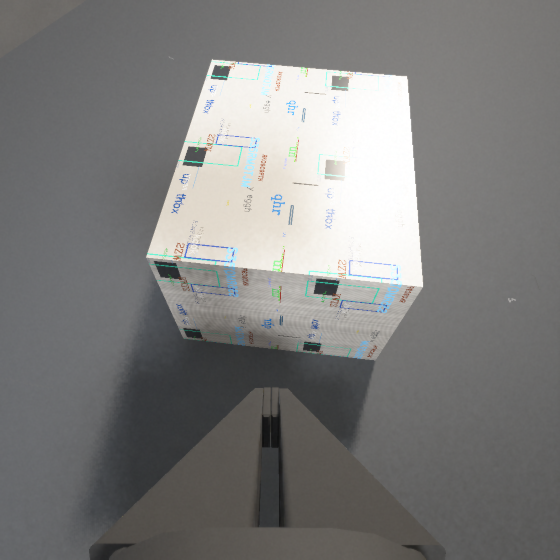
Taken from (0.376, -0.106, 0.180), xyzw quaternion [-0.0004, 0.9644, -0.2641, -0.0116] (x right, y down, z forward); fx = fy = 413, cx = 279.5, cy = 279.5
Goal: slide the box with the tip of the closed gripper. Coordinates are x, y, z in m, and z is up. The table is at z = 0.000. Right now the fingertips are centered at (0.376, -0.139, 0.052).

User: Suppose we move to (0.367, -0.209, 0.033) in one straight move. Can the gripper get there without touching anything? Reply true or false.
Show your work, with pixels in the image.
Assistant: Path of the gripper's tip: (271, 402) to (291, 247)
Height above the table: 0.052 m to 0.033 m
After 0.035 m, a finger hits the box at (287, 303).
Answer: false
